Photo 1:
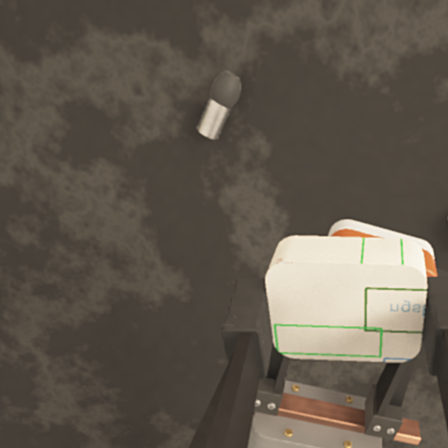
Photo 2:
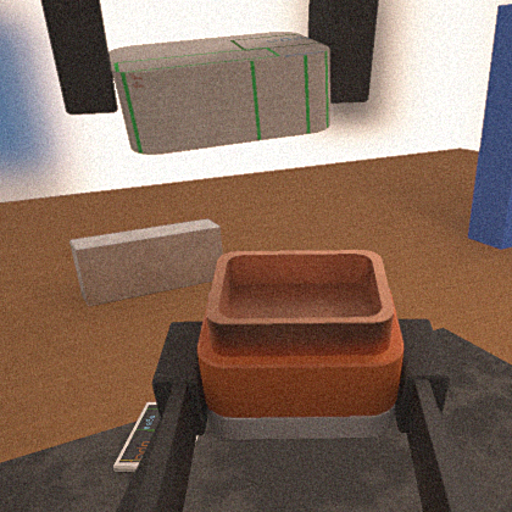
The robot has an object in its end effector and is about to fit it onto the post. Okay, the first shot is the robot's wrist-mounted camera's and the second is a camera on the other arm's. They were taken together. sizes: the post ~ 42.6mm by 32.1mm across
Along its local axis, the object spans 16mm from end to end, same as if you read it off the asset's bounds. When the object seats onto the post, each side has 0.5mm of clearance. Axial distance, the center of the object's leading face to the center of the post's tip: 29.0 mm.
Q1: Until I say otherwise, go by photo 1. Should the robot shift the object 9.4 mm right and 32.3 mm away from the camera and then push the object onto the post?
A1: No. Tilt the object's tail end 2 deg away from the camera, pivoting on its leading end. Turn it 17 deg clockwise, as seen from its tail end. Then make that move, and push it straight on.
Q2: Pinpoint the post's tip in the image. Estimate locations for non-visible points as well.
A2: (374,309)
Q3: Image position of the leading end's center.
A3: (349,286)
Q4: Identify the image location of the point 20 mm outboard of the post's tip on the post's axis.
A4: (375,340)
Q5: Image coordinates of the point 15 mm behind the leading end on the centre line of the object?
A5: (346,313)
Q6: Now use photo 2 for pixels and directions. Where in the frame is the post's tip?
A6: (300,283)
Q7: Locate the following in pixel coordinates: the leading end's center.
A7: (224,123)
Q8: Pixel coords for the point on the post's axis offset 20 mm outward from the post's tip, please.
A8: (299,206)
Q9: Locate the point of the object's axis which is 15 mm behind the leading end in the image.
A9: (215,55)
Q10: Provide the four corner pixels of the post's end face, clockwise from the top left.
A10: (219,251), (379,249), (396,321), (203,324)
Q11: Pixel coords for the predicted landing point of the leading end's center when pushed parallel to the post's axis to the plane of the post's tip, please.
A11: (234,229)
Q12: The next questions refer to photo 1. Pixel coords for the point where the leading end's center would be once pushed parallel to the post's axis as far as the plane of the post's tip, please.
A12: (352,241)
